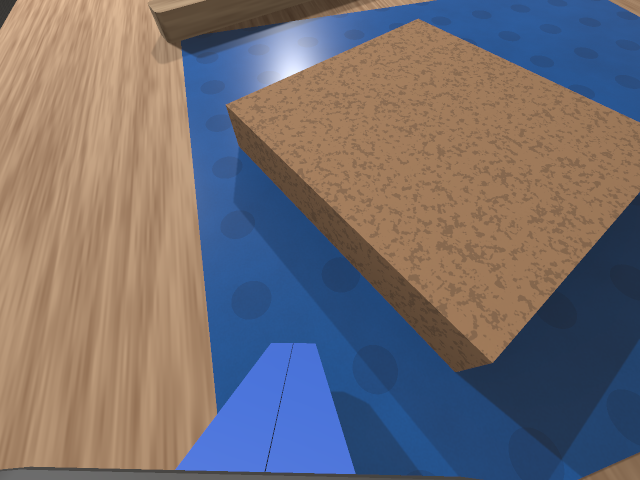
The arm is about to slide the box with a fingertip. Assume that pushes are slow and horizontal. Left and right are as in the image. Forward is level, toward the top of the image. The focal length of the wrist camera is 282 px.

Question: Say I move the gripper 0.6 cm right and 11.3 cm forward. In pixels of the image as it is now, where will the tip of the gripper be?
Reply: [314, 130]

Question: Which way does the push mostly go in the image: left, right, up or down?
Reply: up

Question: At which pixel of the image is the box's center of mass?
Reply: [431, 144]

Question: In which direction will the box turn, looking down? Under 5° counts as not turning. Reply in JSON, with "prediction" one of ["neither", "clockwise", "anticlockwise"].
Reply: {"prediction": "clockwise"}

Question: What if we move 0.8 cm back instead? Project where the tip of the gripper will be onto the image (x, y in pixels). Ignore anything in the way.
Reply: [291, 374]

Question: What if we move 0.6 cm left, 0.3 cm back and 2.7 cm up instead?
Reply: [262, 341]

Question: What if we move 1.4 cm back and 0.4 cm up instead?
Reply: [290, 392]
